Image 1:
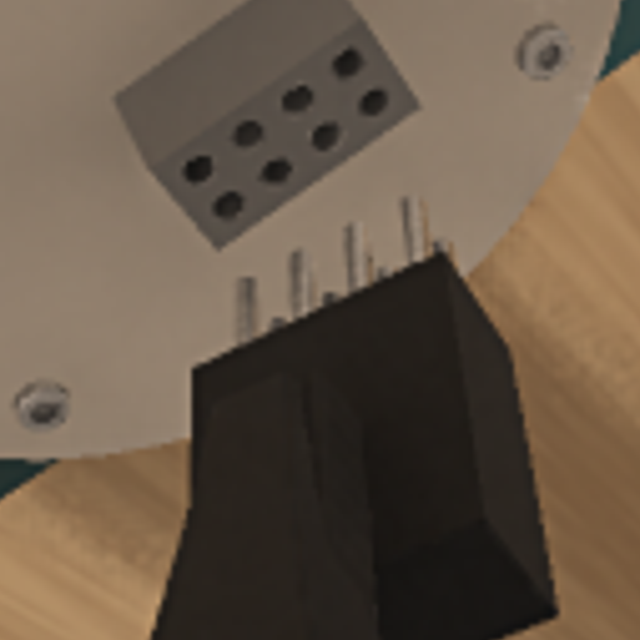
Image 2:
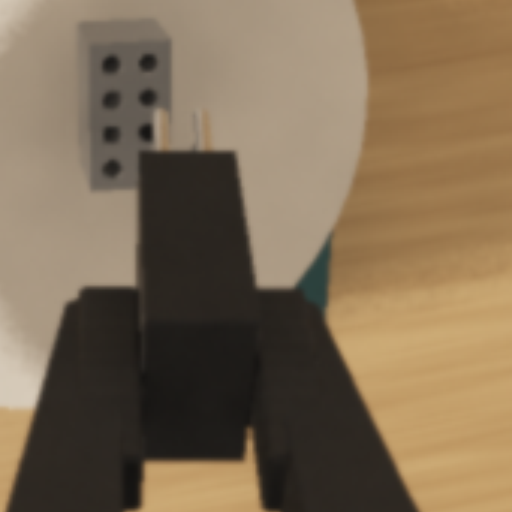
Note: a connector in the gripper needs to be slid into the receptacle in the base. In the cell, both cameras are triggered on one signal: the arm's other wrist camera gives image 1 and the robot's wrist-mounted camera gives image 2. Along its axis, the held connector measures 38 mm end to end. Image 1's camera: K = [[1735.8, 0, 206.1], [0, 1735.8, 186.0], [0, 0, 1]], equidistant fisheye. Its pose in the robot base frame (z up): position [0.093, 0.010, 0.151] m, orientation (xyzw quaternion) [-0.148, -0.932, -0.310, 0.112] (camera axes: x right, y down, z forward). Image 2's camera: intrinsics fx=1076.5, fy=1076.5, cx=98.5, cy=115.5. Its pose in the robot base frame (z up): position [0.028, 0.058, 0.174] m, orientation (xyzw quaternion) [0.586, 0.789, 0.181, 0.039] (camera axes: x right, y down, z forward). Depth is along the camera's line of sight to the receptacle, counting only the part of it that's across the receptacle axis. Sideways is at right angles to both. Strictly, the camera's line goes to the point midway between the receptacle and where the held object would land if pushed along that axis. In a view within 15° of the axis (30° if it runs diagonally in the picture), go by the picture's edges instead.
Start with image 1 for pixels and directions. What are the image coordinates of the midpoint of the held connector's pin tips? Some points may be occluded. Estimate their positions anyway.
(343, 267)
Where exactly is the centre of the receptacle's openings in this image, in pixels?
(288, 137)
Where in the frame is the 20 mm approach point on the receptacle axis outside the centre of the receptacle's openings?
(377, 276)
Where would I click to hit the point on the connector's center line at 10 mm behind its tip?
(350, 348)
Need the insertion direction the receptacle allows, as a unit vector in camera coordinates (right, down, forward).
[-0.30, -0.55, 0.78]
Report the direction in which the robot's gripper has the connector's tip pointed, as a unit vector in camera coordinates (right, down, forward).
[0.01, -0.58, 0.82]
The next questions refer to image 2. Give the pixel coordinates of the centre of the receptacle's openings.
(130, 117)
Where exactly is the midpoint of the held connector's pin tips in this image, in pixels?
(178, 163)
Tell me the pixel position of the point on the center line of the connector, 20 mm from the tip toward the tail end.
(187, 271)
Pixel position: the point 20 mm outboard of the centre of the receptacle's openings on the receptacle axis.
(159, 172)
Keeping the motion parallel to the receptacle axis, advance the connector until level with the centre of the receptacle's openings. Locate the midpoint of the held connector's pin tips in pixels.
(158, 129)
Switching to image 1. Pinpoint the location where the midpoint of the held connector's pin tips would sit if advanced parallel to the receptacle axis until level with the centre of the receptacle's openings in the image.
(290, 180)
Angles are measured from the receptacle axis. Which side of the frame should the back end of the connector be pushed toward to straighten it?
Right
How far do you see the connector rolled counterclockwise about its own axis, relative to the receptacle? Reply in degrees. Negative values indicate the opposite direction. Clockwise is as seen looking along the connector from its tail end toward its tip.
0
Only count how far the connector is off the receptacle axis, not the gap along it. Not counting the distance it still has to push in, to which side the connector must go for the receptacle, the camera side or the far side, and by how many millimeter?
To the camera side, 4.1 mm.
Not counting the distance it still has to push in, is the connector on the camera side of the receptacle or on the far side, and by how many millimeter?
On the far side, 4.1 mm.
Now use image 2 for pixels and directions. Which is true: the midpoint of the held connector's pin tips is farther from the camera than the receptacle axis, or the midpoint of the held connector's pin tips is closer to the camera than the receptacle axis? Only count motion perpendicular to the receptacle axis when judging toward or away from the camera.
farther
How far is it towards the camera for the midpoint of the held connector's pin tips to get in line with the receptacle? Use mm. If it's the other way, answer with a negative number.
3.7
